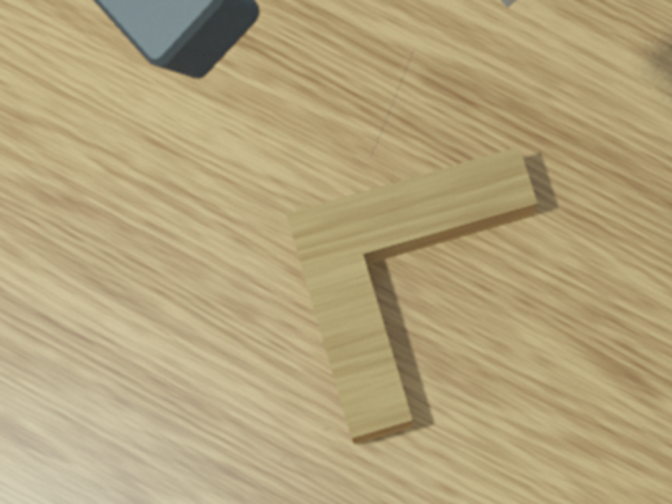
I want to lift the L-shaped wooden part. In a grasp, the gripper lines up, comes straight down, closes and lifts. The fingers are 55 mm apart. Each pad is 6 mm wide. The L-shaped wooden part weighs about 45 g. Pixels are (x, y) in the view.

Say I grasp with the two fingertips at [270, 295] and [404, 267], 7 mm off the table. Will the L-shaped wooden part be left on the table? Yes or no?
No
